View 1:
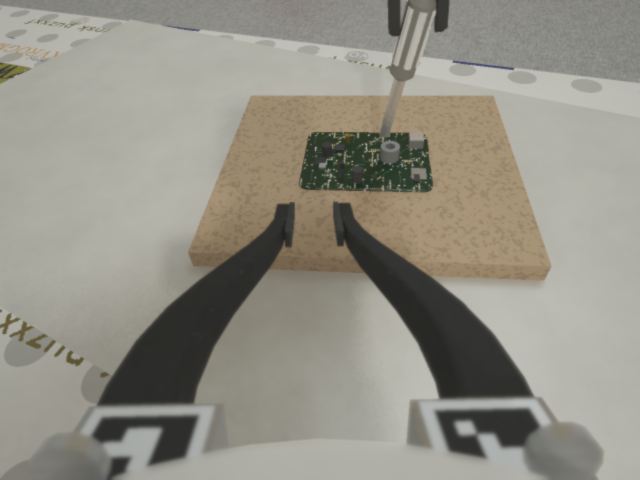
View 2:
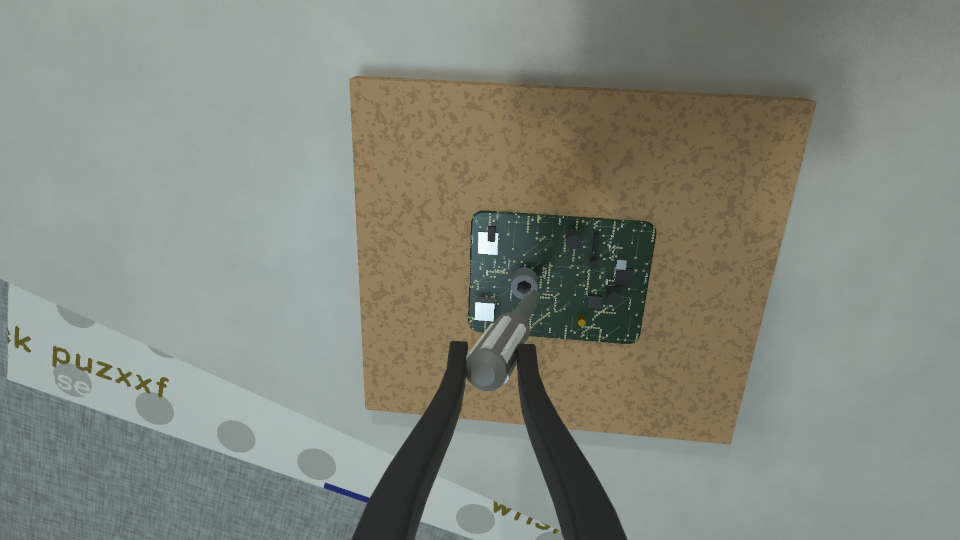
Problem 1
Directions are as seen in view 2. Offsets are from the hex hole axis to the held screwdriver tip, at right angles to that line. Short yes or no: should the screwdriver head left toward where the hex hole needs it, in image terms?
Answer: Yes
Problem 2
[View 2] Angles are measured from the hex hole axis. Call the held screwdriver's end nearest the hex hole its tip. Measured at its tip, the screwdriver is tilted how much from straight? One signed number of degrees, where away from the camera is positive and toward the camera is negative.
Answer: +8°
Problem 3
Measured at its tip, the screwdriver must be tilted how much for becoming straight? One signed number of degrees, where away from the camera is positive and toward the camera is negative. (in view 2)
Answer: -8°
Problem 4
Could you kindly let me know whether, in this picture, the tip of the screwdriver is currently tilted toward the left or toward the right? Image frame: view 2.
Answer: The tip is tilted toward the right.
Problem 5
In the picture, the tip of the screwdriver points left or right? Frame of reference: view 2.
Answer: right
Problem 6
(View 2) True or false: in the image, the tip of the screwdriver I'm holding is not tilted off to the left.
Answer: True
